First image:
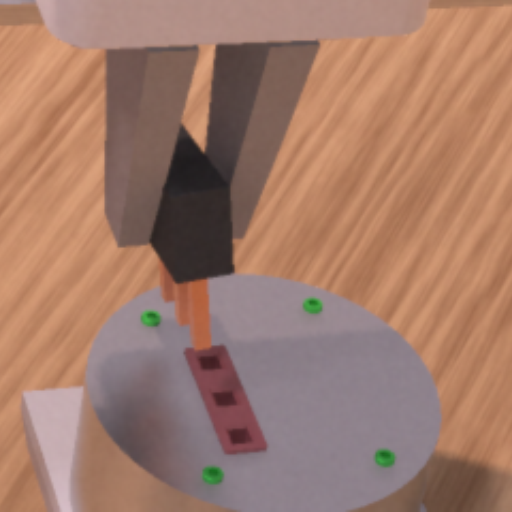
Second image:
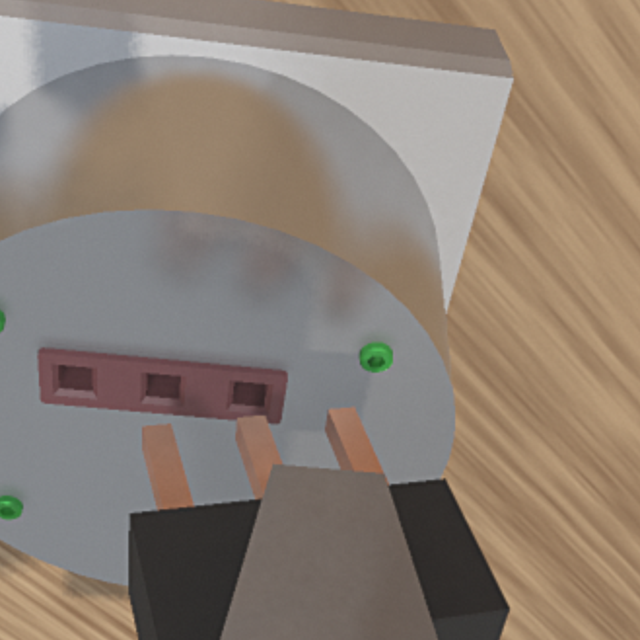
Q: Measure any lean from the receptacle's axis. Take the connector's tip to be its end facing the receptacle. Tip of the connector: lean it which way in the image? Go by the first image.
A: Left

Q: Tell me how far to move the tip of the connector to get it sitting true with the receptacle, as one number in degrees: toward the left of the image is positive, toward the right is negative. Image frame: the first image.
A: 12°

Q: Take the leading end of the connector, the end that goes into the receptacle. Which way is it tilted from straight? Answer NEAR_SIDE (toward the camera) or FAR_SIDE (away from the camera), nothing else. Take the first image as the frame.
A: NEAR_SIDE

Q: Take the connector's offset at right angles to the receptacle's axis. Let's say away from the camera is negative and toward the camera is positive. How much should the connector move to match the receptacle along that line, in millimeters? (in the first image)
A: +7.9 mm

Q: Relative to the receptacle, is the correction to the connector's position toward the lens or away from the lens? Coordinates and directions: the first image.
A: Toward the lens

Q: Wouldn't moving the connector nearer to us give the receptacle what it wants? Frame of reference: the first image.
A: Yes

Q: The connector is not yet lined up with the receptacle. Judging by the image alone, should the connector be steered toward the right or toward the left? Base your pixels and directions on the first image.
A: Toward the right
